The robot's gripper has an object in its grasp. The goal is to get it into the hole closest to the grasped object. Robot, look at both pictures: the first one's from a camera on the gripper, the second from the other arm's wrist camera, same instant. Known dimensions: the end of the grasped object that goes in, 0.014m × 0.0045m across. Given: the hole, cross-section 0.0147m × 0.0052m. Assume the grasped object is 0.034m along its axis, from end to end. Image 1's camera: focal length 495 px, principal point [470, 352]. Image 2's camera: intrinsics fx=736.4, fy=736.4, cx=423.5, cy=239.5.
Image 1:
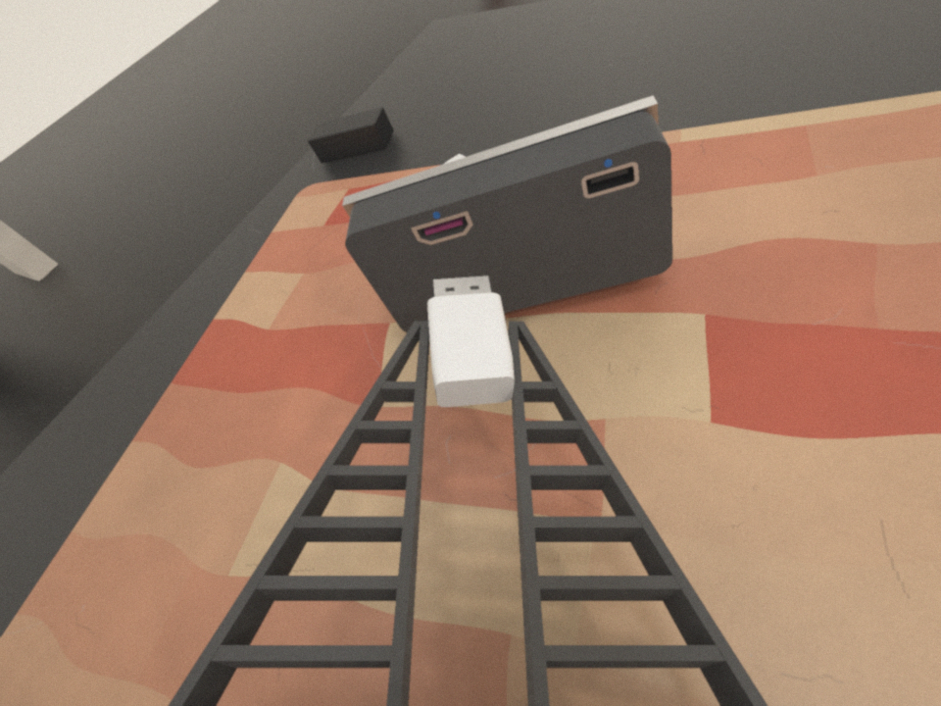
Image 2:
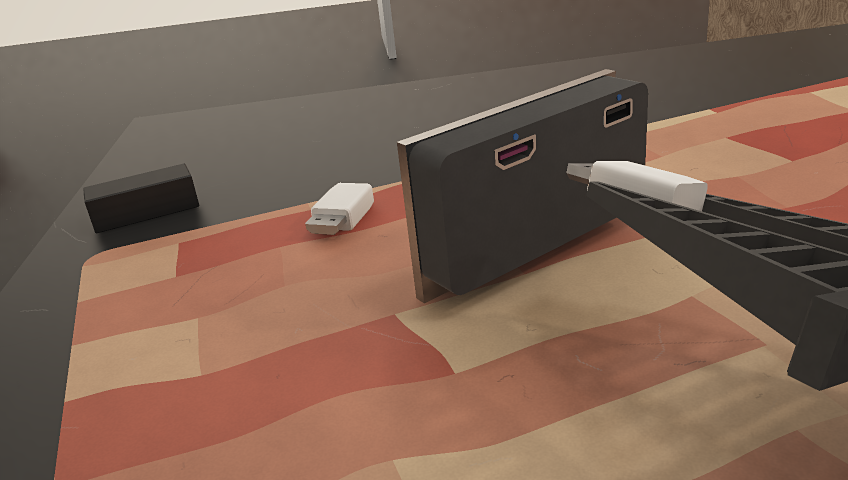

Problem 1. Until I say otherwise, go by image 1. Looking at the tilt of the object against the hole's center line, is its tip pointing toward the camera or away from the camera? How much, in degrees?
1° away
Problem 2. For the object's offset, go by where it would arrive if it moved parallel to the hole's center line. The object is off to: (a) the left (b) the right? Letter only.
b
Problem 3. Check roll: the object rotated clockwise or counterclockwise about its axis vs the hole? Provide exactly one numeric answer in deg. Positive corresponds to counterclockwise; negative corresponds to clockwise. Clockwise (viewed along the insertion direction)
-18
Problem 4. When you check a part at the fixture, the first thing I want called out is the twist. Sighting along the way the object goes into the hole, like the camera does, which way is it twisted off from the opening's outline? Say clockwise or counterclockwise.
clockwise
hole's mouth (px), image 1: [443, 229]
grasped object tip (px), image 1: [460, 283]
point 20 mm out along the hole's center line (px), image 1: [443, 278]
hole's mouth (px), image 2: [515, 153]
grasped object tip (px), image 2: [580, 170]
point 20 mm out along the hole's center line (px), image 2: [564, 169]
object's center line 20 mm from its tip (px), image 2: [640, 187]
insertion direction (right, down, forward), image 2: [-0.60, -0.32, 0.74]
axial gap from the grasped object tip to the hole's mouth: 22.4 mm
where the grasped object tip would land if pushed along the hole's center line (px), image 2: [526, 153]
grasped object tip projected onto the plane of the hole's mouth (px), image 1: [459, 229]
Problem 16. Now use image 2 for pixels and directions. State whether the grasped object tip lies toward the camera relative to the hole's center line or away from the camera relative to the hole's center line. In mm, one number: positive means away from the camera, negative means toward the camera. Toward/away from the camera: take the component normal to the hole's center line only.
+4.4
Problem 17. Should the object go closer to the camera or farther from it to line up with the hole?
Closer
